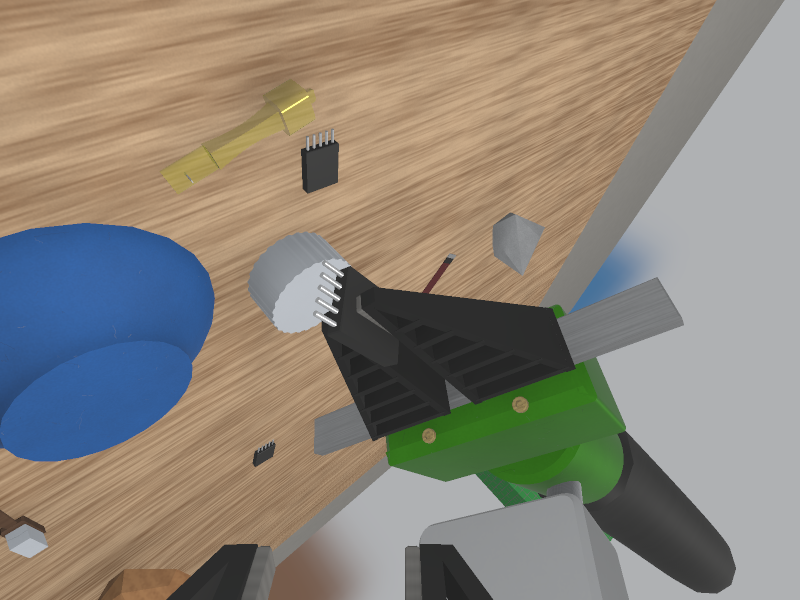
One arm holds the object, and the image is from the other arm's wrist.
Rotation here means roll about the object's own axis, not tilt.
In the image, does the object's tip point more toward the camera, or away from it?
Toward
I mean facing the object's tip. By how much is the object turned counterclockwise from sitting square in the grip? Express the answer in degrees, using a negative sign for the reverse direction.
-11.1
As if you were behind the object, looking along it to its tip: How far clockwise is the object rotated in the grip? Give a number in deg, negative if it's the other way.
-11.1
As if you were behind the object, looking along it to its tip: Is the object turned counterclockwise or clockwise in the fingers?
Counterclockwise
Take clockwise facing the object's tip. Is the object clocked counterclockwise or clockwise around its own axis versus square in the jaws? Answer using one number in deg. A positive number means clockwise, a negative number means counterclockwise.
11.1
